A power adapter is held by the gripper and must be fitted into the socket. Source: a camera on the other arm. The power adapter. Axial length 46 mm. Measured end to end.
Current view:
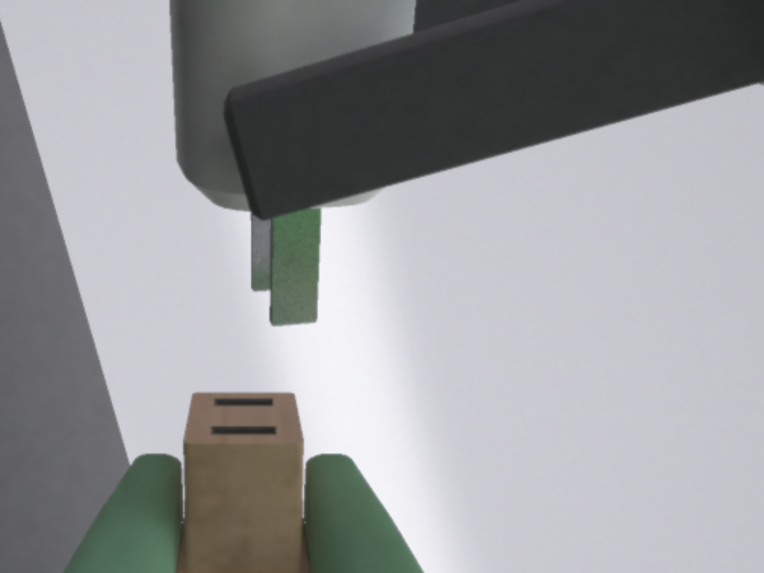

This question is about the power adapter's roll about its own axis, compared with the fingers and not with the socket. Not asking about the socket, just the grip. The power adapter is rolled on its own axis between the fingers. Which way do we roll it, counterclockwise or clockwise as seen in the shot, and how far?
Clockwise, 11°

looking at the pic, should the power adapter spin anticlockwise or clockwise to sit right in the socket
clockwise

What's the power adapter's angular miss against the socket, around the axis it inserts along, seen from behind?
11 degrees counterclockwise

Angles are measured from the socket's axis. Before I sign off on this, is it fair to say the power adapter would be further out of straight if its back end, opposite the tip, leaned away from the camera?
No

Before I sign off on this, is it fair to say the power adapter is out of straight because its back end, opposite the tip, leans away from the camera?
No

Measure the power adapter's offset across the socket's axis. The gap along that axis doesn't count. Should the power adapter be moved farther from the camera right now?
No

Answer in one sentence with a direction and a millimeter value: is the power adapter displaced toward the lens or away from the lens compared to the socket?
It is displaced 10.6 mm away from the lens.
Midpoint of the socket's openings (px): [243, 415]
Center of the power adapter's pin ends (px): [282, 306]
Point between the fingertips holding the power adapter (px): [238, 119]
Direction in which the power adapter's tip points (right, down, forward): [0.01, 0.85, 0.53]
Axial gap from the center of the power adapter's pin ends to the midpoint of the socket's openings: 13.0 mm
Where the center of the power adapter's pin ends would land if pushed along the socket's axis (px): [281, 394]
